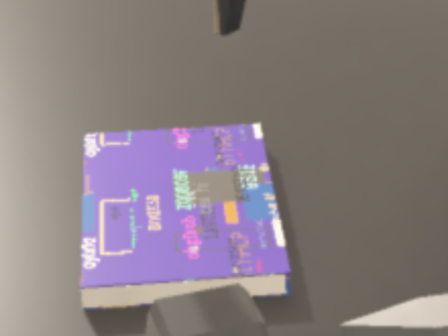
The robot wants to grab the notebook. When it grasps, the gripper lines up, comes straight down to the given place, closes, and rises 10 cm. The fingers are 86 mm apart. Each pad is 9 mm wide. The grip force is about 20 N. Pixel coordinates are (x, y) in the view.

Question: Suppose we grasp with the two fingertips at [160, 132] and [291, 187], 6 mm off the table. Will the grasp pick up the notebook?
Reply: No
